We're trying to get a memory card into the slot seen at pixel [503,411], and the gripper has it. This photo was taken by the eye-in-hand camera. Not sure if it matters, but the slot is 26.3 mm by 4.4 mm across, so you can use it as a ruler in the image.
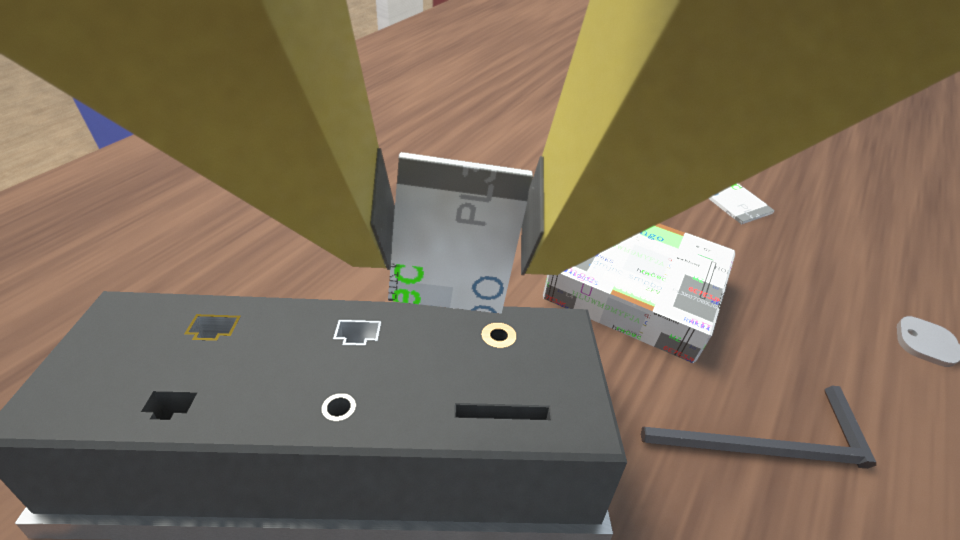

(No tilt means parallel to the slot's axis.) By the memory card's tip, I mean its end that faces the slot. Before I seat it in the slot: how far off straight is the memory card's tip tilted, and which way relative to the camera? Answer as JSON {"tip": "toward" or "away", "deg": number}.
{"tip": "toward", "deg": 4}
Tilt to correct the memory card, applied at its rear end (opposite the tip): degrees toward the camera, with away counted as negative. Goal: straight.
4°
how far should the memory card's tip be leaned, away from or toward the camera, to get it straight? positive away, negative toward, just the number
+4°
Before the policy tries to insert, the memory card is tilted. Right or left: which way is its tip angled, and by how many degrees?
Left, 5 degrees
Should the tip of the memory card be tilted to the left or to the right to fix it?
The tip should be tilted to the right.
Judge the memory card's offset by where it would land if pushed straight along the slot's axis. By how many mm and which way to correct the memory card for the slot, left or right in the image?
16.0 mm right
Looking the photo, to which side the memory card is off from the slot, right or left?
Left
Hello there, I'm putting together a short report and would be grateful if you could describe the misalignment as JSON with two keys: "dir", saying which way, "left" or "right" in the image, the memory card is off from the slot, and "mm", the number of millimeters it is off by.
{"dir": "left", "mm": 16.0}
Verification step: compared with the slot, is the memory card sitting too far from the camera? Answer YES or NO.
NO
